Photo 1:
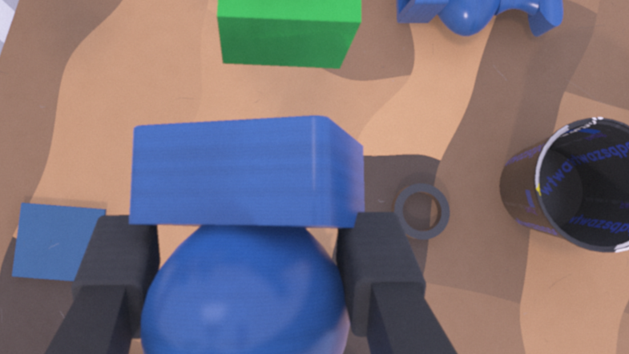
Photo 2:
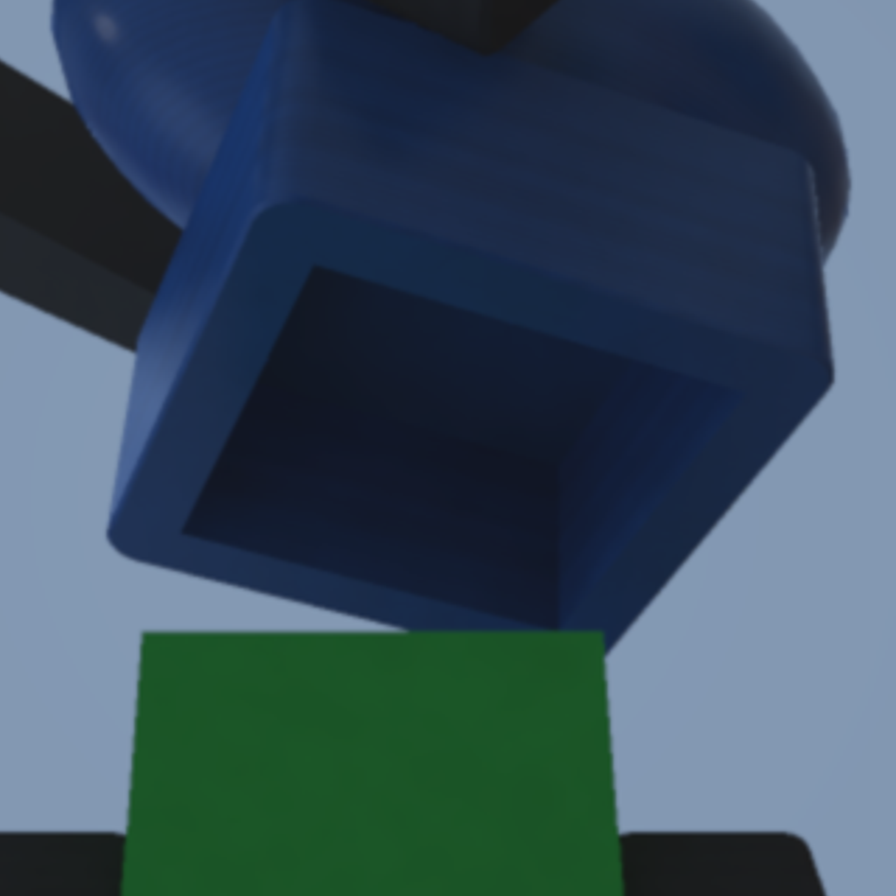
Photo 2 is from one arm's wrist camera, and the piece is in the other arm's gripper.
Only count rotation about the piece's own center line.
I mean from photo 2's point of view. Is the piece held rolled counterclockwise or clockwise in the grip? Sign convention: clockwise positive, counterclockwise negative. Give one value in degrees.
20

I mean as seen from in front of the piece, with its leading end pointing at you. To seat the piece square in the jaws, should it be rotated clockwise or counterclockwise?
counterclockwise

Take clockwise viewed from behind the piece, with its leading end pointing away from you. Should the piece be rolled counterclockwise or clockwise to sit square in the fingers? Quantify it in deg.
clockwise, 20 deg
